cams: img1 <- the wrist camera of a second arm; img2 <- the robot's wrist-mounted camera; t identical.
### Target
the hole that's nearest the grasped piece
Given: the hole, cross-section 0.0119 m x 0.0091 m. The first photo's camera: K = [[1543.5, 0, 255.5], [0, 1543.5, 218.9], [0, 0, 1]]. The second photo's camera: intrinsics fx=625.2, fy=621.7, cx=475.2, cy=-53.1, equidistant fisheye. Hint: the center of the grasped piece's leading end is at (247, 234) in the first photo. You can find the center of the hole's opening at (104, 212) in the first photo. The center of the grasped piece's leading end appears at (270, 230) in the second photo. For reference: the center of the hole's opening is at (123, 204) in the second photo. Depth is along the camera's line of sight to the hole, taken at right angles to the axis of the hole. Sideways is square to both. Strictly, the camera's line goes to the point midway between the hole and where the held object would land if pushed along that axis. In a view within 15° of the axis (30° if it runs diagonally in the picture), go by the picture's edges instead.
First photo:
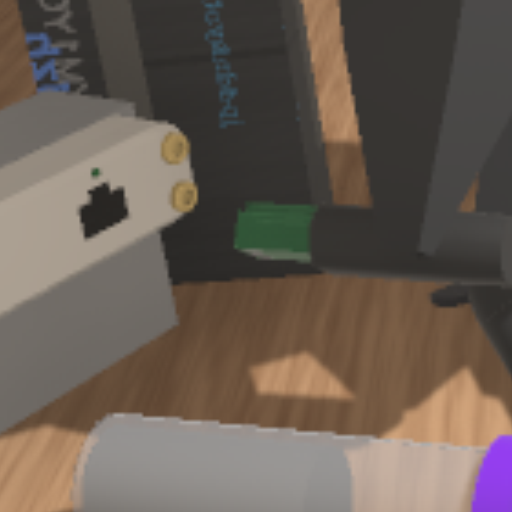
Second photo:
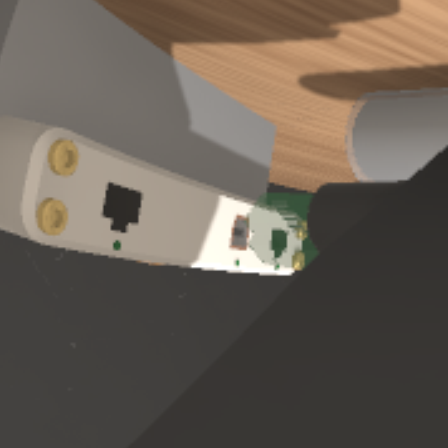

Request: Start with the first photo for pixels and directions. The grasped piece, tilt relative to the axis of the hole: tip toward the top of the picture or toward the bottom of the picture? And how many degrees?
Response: Down, 8°
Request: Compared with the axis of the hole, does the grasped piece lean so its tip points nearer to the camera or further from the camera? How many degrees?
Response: Nearer, 19°
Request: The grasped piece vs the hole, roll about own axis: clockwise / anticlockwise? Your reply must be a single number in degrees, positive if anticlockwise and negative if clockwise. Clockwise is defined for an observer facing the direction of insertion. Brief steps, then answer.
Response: Across its tip, its midline runs from (244, 258) to (250, 210)
Matched to the hole, that would run from (250, 256) to (244, 212)
So it's rolled about 35° clockwise
=> -35
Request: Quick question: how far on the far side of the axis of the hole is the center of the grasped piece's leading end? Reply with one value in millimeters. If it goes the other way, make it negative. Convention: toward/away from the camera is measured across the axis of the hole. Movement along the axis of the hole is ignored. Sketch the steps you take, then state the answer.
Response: The first photo: tip at (247, 234), hole at (104, 212)
The second photo: tip at (270, 230), hole at (123, 204)
Let g be the gap along the axis, d the offset away from the first photo's camera, and s the offset downward in the first photo
s ≈ -1.8 mm
In the first photo it looks 26.1 mm out along the axis: 0.68 g + 0.74 d = 26.1
In the second photo it looks 24.8 mm out along the axis: 0.79 g - 0.51 d + 0.34 s = 24.8
Solving: g = 34.5 mm, d = 3.6 mm
=> 3.6
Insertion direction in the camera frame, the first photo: [-0.73, -0.15, 0.67]
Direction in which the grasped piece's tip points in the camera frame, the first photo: [-0.92, -0.05, 0.39]
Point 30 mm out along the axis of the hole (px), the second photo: (256, 231)
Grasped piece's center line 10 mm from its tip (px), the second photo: (315, 233)
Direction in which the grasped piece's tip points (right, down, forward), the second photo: [-0.89, 0.22, 0.39]
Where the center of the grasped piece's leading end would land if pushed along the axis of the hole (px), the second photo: (110, 198)
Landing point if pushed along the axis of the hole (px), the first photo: (119, 206)
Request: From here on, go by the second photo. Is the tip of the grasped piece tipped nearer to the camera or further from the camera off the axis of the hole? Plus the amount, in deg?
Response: Further, 20°
